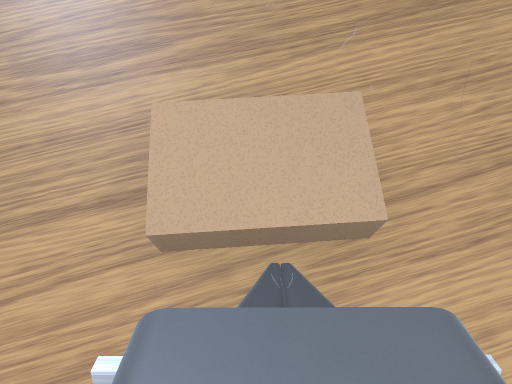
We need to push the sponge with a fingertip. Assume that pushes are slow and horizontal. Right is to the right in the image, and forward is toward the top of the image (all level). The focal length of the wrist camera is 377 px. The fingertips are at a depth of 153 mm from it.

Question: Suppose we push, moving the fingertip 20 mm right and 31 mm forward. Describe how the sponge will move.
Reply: It slides, and turns counterclockwise by about 20° (seen from above).
